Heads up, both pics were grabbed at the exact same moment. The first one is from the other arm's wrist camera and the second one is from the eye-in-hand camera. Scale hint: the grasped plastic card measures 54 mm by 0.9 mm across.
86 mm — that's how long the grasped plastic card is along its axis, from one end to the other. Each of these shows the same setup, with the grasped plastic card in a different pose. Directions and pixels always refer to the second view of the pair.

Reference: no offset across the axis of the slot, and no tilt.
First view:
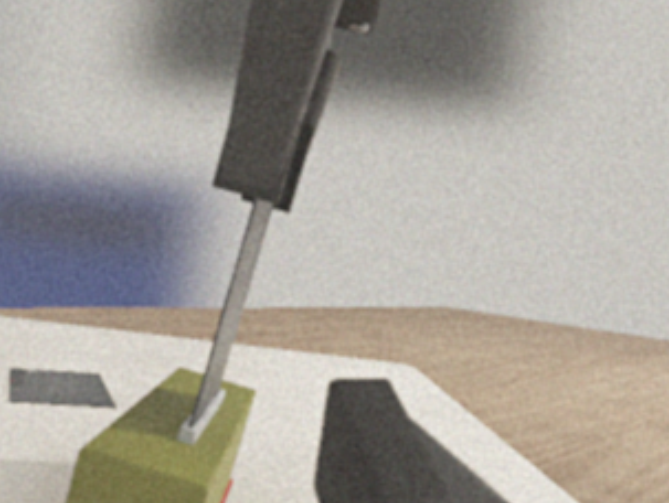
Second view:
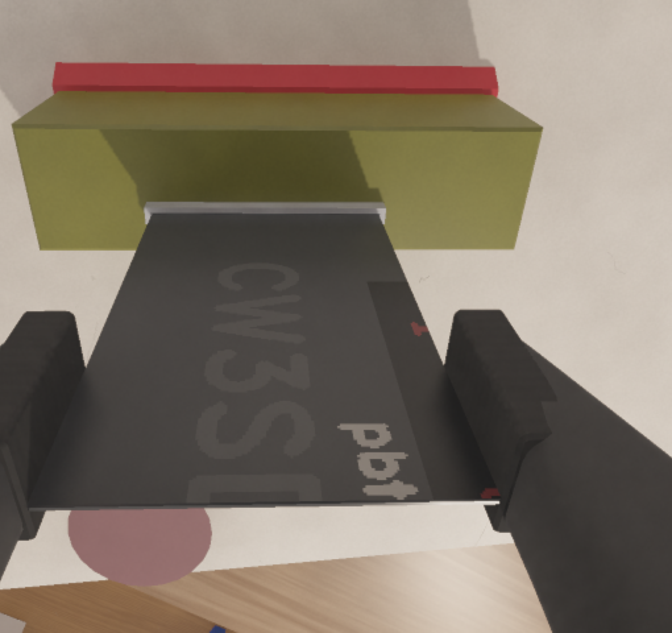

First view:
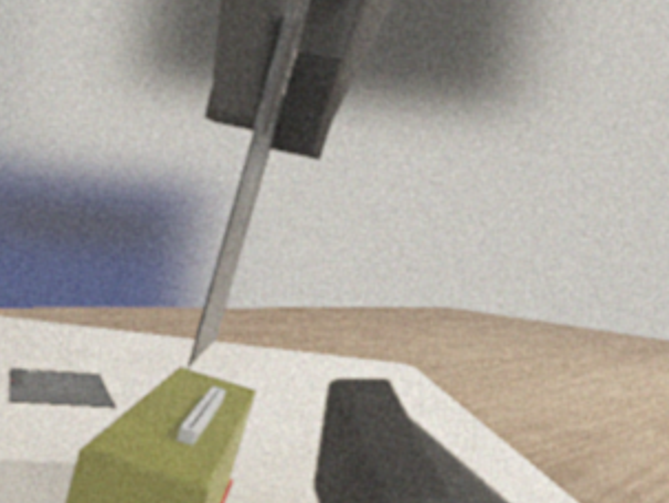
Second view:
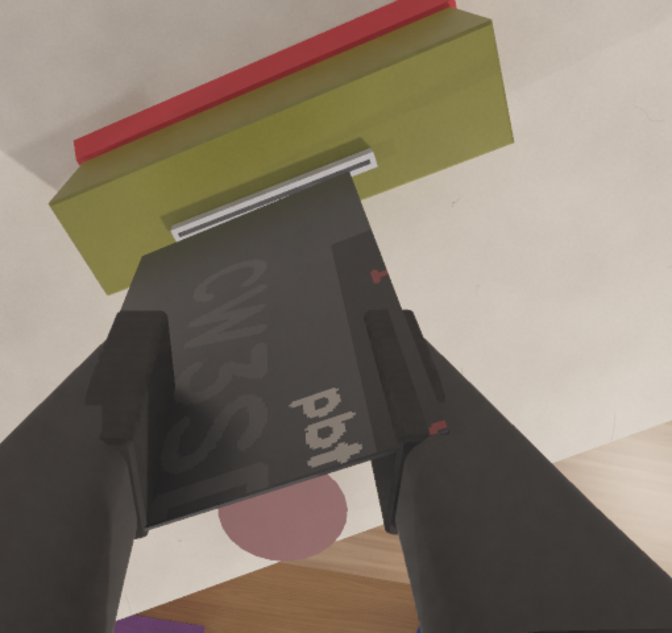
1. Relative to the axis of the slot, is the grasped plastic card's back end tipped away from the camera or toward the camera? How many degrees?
0°

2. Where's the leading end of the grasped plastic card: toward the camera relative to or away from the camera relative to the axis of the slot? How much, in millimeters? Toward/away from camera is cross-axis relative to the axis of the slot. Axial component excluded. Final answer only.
2 mm toward

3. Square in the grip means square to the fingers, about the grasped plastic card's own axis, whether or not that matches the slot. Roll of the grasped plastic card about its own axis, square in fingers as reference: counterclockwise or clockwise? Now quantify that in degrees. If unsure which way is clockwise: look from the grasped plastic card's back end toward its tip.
23° counterclockwise

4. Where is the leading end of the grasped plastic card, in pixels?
(242, 216)

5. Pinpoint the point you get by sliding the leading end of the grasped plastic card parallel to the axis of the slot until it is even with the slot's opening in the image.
(244, 192)

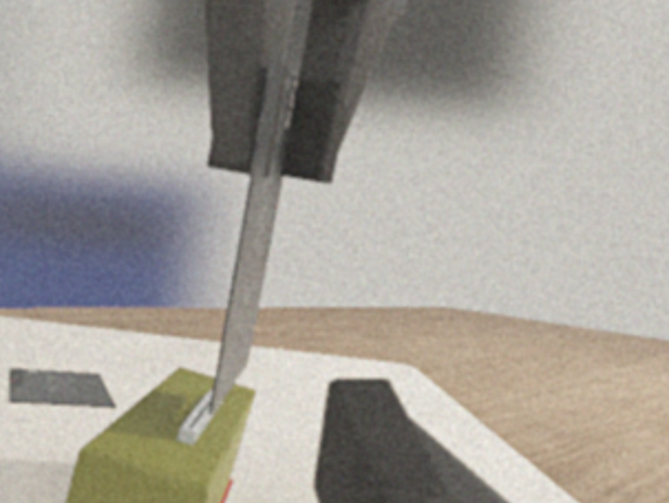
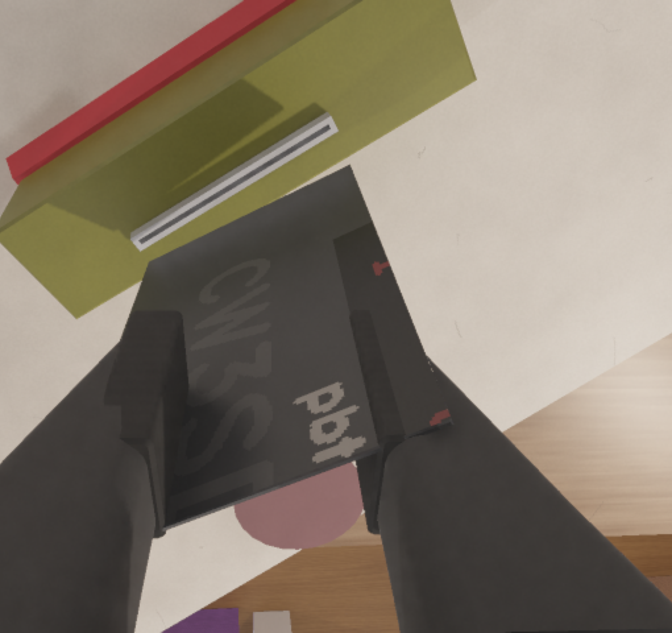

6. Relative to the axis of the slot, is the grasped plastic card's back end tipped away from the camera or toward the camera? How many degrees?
3° toward

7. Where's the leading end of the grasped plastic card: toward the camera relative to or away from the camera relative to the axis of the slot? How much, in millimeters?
5 mm away

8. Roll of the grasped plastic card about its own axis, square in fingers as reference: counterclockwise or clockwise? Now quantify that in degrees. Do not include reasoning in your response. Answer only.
27° counterclockwise

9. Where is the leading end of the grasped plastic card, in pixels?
(246, 216)

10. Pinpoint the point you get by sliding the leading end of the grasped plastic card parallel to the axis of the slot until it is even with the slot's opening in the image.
(242, 203)

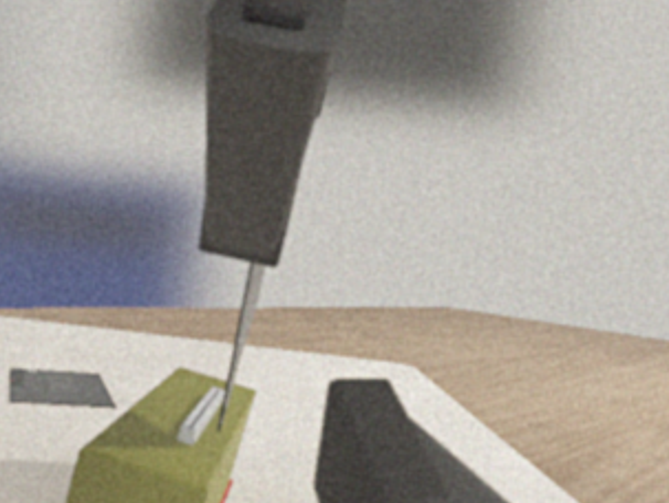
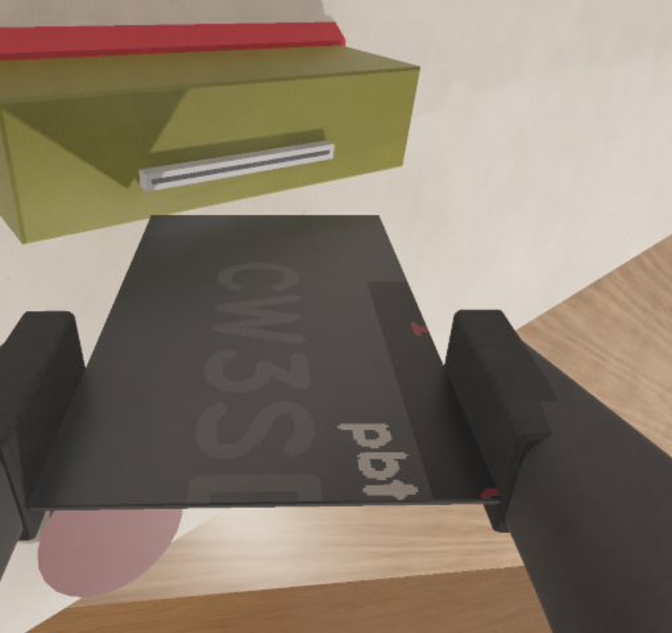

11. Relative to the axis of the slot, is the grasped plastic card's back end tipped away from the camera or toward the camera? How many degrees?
31° toward

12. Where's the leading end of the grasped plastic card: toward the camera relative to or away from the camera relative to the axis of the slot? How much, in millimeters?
2 mm toward

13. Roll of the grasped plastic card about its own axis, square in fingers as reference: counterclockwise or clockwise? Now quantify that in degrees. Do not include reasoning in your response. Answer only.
0°

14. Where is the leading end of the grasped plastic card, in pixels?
(265, 216)

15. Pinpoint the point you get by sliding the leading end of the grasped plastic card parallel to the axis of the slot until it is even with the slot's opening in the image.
(227, 191)

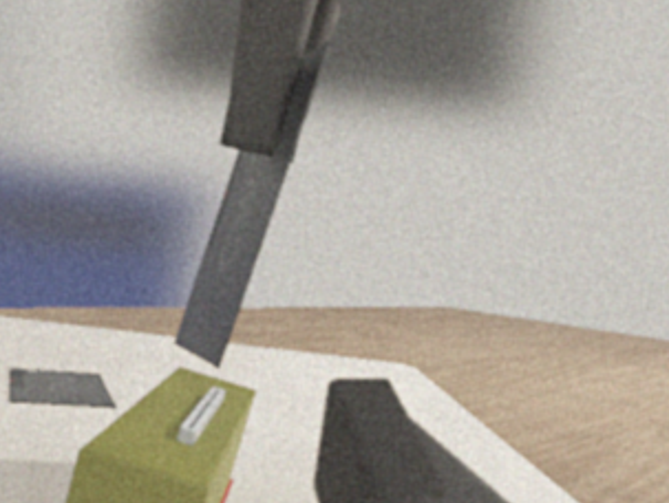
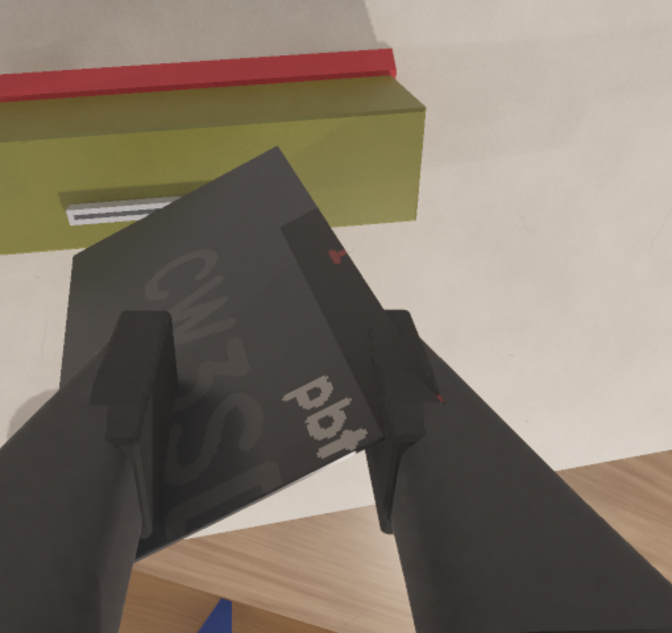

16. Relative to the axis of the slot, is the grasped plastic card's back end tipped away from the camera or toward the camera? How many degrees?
0°

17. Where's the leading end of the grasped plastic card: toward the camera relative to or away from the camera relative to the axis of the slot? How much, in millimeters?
7 mm toward

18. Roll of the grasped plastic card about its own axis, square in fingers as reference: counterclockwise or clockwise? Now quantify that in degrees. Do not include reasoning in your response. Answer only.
25° counterclockwise

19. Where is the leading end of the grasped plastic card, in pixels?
(174, 202)

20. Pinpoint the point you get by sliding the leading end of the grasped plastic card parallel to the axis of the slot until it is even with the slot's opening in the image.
(177, 180)
